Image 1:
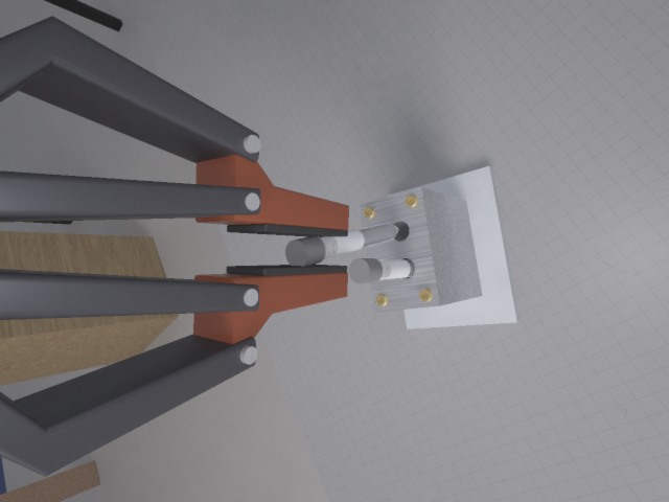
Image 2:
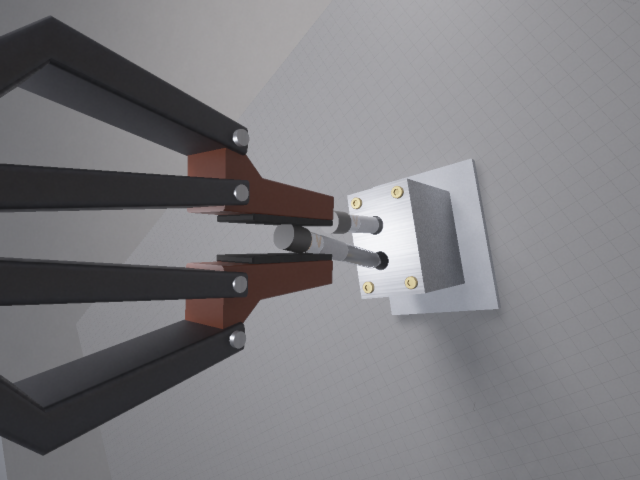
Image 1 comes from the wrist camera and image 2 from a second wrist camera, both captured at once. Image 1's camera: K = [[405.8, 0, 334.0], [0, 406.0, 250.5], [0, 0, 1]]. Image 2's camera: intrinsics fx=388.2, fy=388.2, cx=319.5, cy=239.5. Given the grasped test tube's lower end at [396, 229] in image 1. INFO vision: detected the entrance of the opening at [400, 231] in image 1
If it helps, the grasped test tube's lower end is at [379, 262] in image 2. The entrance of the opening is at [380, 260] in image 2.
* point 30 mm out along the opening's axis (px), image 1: [364, 227]
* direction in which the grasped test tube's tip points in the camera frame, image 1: [0.61, -0.16, 0.78]
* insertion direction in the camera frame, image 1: [0.61, 0.01, 0.79]
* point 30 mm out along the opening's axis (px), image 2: [346, 262]
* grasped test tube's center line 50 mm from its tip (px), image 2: [317, 244]
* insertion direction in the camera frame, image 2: [0.61, 0.01, 0.79]
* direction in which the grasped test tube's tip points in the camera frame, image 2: [0.60, 0.18, 0.78]
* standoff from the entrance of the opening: 2.1 mm
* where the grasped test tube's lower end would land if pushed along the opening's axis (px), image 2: [381, 262]
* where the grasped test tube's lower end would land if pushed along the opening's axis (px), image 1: [399, 229]
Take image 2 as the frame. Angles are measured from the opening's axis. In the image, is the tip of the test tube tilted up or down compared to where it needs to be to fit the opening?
down
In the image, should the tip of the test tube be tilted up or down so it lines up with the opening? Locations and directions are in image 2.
up
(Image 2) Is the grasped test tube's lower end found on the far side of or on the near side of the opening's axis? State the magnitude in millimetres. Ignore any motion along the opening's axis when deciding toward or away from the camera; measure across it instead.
near side, 0.6 mm
